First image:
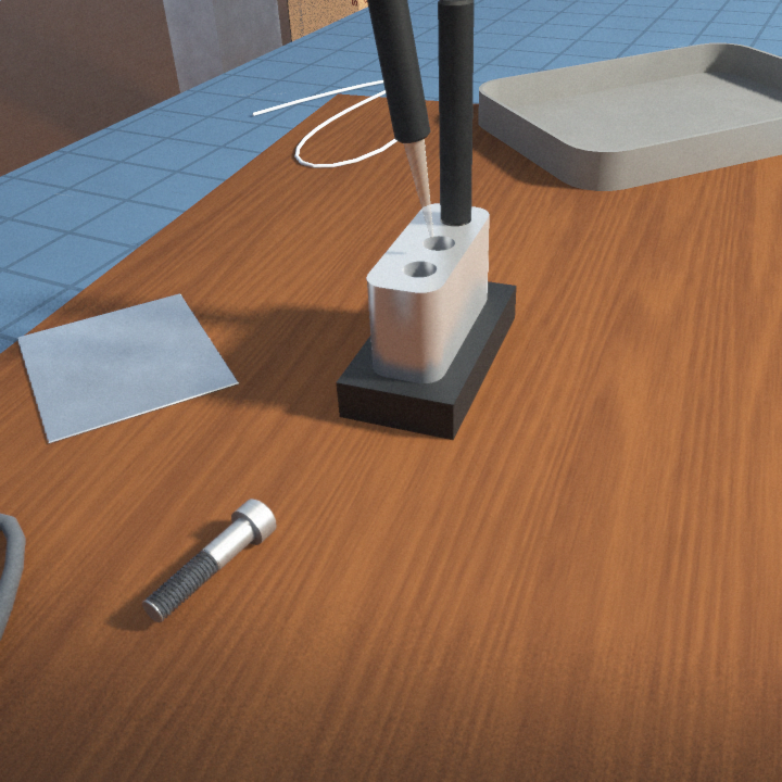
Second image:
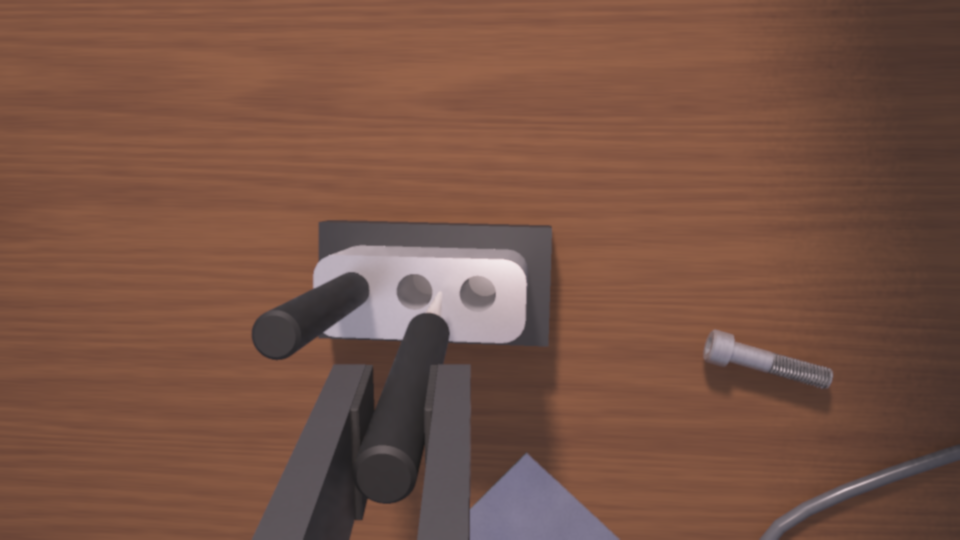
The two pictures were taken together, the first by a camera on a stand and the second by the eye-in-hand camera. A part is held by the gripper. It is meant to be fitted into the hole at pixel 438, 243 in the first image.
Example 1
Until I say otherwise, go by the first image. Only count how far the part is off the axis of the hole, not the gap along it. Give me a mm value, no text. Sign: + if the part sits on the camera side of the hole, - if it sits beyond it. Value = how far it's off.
8.8
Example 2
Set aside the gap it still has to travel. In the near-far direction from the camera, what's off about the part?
It's too near the camera.
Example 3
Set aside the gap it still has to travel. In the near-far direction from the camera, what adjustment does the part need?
Move it farther from the camera.
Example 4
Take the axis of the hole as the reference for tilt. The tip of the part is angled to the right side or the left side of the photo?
It is angled to the right side.
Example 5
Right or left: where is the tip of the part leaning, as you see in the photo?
right
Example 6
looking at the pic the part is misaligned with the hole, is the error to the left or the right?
to the left
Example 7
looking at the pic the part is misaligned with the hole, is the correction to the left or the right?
to the right
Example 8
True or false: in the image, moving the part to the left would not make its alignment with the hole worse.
False
